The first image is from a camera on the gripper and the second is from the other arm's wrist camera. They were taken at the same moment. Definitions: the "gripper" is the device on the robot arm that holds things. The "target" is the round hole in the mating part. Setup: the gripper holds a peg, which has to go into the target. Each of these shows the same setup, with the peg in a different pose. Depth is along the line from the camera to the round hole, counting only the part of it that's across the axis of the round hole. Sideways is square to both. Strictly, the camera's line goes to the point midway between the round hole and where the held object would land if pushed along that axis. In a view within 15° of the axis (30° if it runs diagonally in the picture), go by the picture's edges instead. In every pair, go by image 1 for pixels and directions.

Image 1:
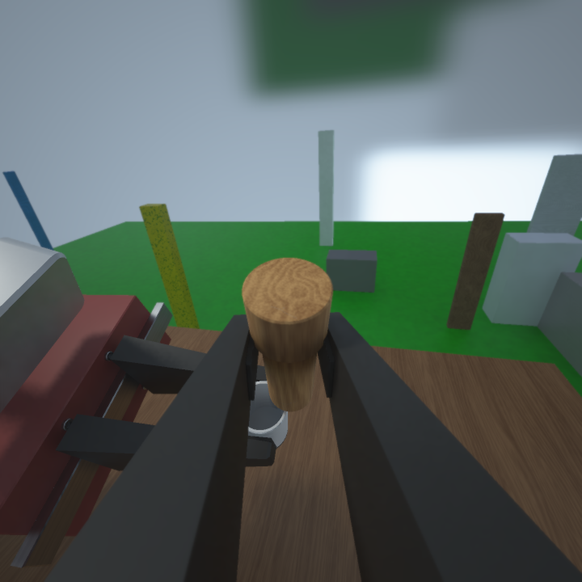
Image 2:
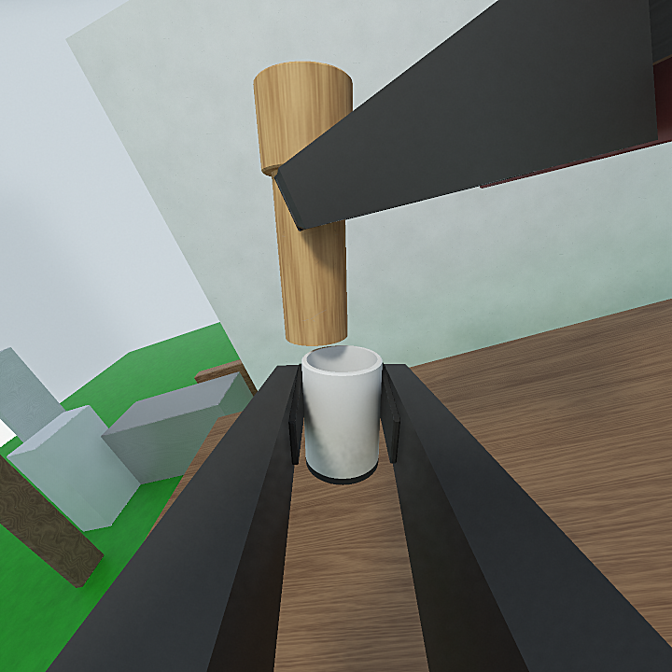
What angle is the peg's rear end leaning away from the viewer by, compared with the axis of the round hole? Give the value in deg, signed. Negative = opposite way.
2
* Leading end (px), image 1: x=290, y=389
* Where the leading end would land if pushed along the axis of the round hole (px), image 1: x=290, y=391
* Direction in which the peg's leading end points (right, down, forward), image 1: [0.01, 0.68, 0.73]

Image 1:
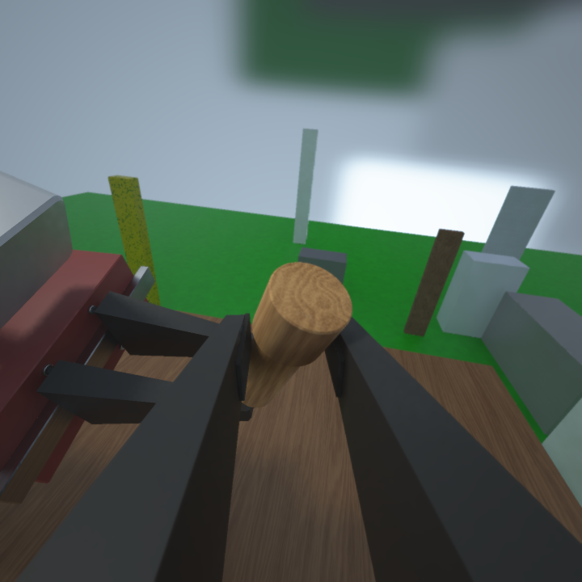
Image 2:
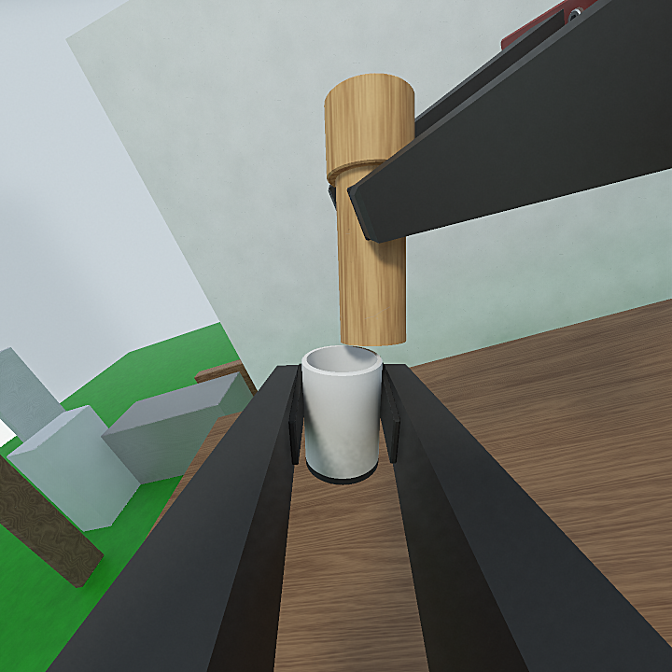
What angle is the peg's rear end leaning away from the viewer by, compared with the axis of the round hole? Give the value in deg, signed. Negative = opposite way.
0
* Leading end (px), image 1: x=255, y=384
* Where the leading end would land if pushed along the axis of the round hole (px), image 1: x=255, y=387
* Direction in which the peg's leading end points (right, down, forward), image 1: [-0.32, 0.62, 0.72]

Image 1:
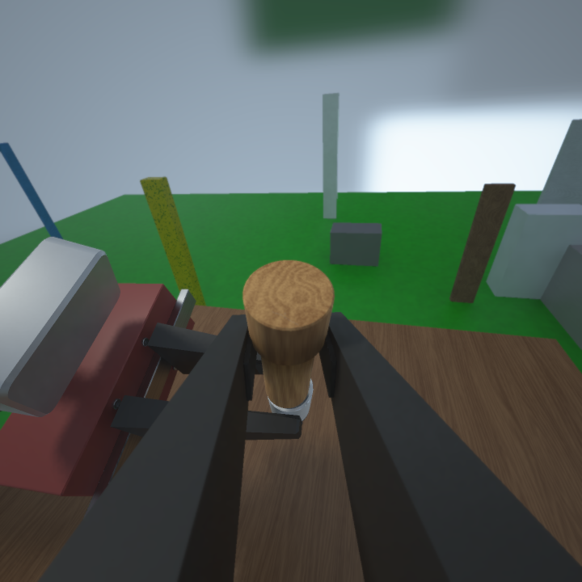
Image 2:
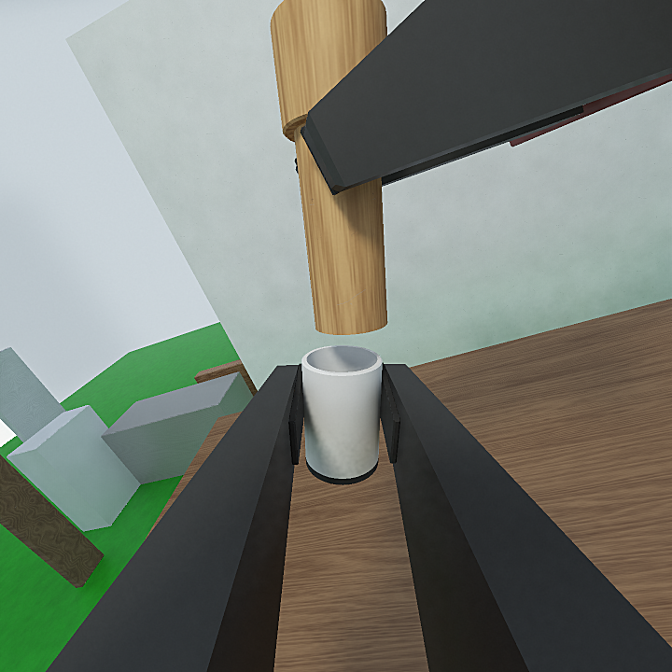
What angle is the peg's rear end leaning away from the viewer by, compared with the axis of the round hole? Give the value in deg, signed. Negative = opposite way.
4
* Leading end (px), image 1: x=287, y=385
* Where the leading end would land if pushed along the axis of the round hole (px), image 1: x=287, y=392
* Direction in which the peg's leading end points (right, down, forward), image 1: [-0.02, 0.65, 0.76]

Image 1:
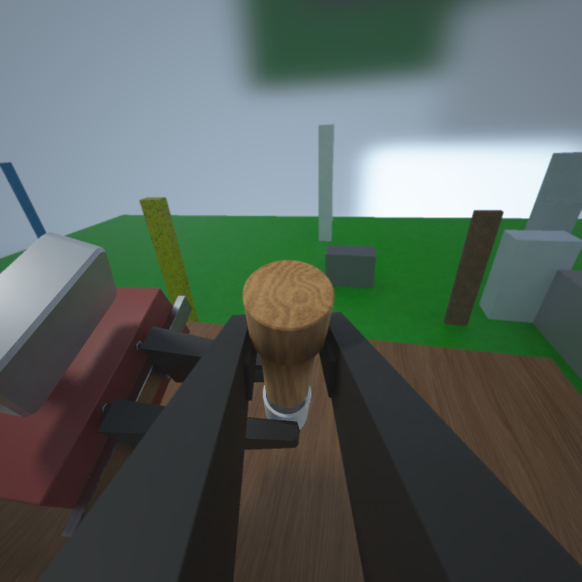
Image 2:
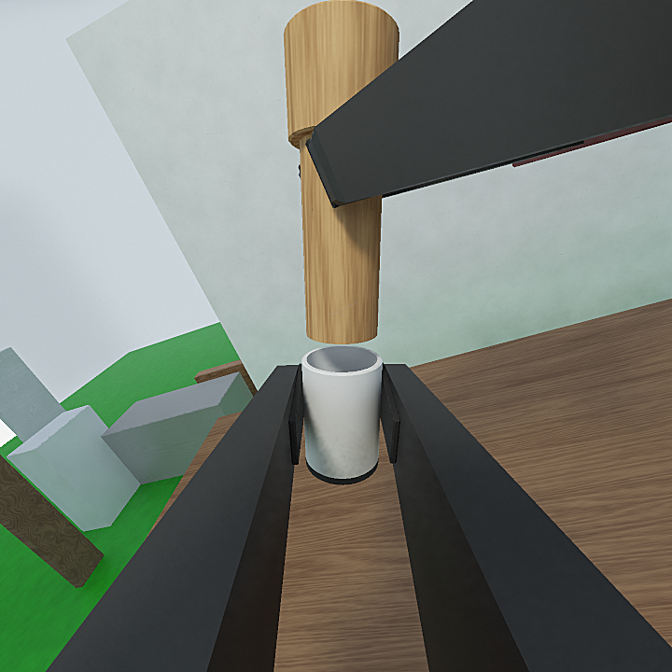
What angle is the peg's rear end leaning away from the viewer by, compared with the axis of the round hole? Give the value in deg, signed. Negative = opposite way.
0
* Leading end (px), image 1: x=287, y=385
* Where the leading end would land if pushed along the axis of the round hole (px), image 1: x=287, y=391
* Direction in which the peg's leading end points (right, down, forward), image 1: [-0.02, 0.65, 0.76]

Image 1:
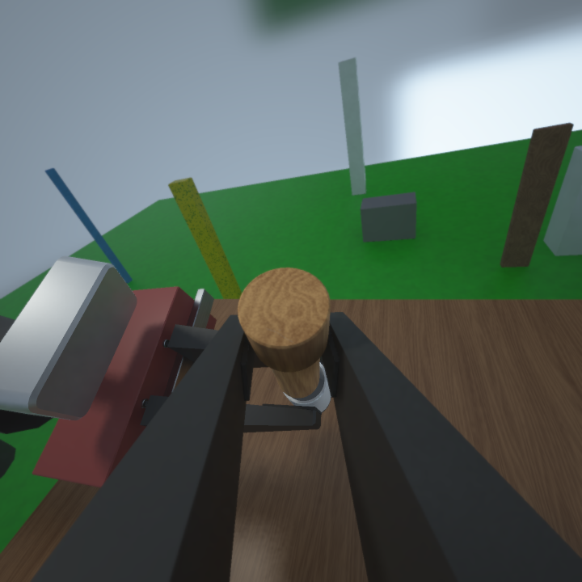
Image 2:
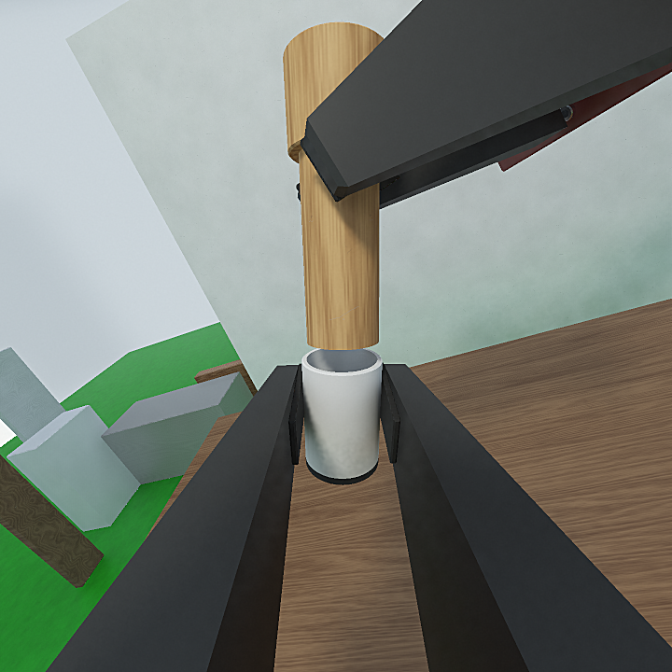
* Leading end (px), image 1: x=298, y=376
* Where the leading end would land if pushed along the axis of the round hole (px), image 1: x=300, y=379
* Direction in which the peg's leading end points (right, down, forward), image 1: [0.08, 0.54, 0.84]

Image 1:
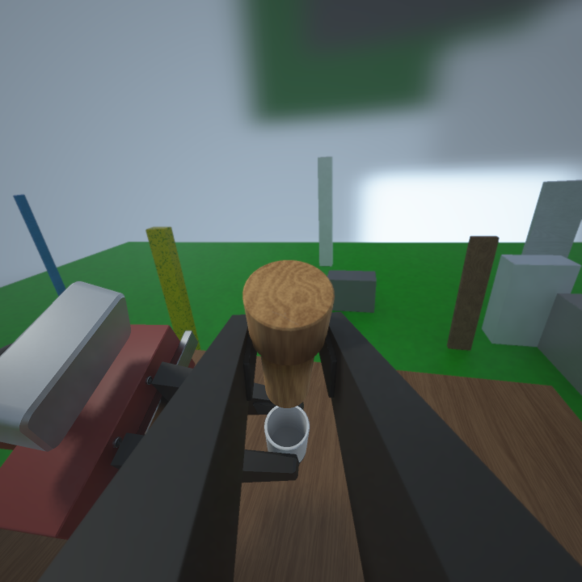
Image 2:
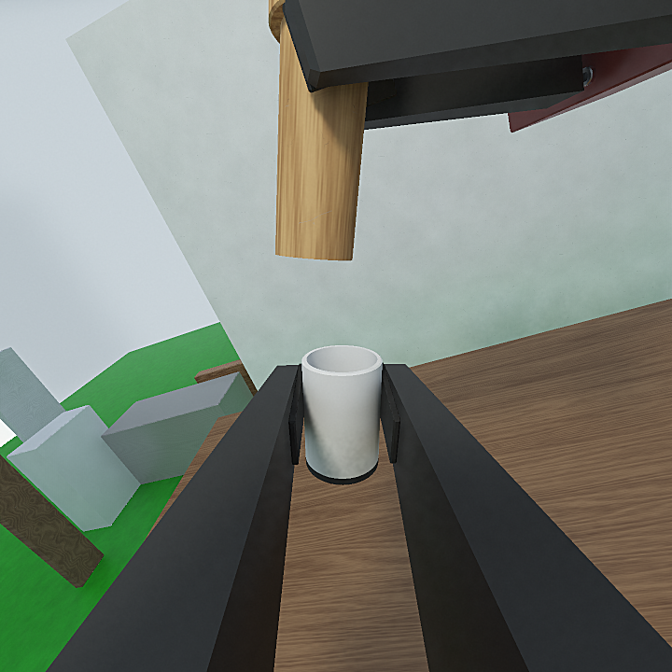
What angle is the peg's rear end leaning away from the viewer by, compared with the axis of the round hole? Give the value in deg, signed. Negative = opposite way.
-5
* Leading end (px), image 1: x=287, y=385
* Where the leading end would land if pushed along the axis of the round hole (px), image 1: x=287, y=411
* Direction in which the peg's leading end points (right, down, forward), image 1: [-0.02, 0.65, 0.76]
